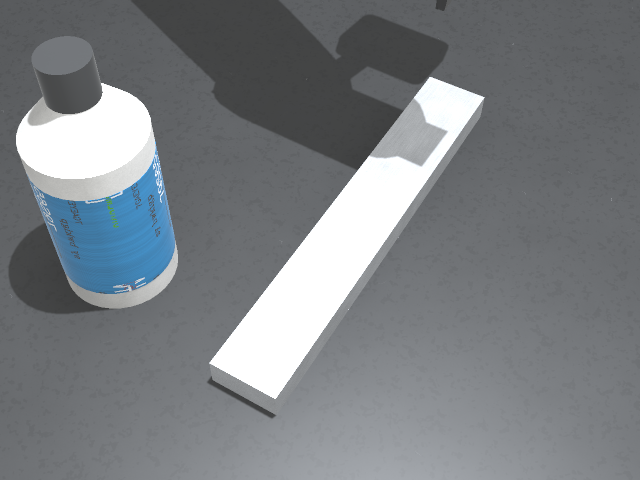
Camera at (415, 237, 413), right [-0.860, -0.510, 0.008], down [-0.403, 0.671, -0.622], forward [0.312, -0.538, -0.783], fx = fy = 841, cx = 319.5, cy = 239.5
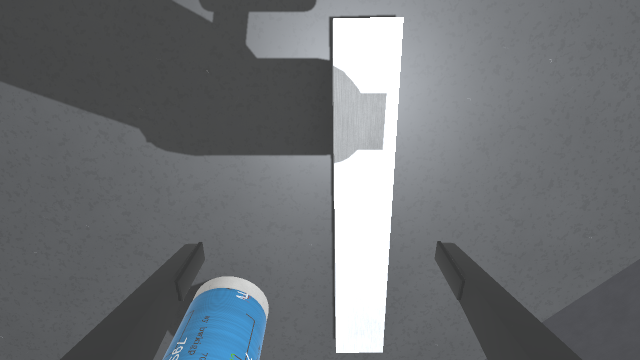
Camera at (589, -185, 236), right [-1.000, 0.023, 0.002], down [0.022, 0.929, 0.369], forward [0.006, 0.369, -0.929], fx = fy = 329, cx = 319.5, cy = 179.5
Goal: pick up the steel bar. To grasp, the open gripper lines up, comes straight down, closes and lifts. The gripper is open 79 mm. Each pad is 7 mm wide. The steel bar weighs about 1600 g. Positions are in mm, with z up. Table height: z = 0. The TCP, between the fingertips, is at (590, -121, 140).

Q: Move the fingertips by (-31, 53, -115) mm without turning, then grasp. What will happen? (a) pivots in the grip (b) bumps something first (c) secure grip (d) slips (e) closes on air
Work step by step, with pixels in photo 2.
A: Open fingertips: (308, 221) and (417, 221)
Their height above the table: 25 mm
Way in: clear.
Between the pads: nothing. They close 7 mm short of it.
Answer: e
